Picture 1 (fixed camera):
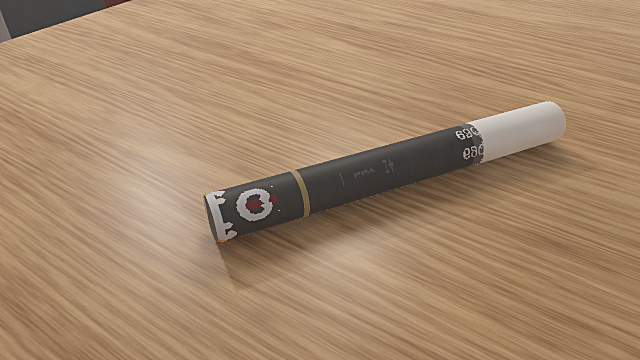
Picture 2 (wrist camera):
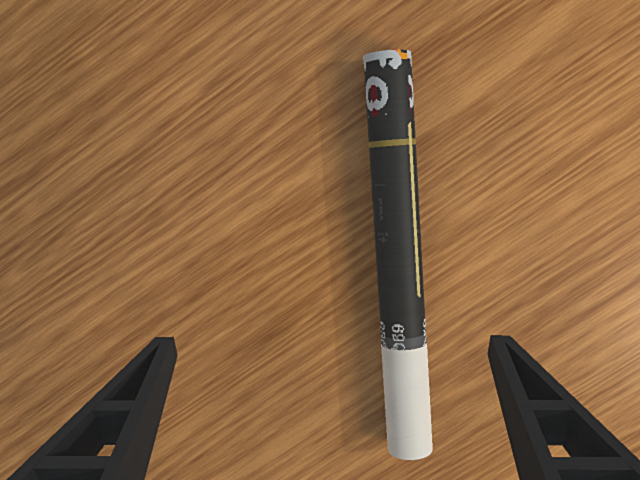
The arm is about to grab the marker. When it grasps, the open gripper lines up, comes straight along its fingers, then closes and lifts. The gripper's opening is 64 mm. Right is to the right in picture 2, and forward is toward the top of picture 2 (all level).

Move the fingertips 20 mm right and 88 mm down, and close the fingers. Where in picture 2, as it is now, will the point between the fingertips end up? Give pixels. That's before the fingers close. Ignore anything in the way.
[391, 267]

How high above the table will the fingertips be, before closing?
9 mm

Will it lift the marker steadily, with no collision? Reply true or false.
true
